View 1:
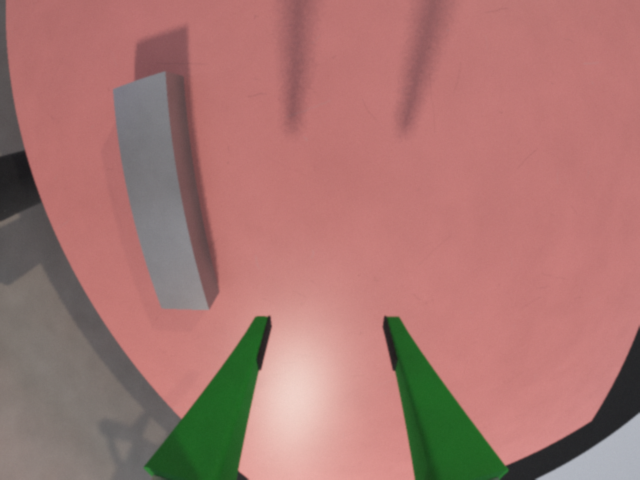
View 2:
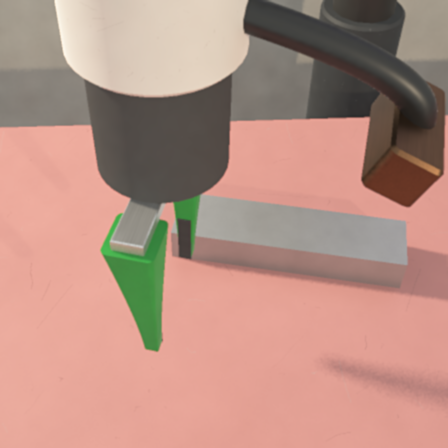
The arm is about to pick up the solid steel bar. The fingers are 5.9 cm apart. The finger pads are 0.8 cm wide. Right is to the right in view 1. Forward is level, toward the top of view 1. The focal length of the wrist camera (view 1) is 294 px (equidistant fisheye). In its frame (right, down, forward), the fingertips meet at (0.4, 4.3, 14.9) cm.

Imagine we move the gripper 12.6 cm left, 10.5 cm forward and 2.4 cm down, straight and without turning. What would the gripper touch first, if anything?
Nothing

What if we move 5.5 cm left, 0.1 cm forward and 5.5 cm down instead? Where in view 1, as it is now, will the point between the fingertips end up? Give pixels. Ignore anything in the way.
(248, 269)

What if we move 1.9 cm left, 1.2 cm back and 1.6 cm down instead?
(294, 320)

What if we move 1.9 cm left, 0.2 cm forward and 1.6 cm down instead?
(292, 301)

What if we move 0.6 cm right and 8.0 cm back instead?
(333, 409)

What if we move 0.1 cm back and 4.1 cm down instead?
(327, 283)

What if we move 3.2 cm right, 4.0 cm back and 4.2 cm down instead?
(371, 329)
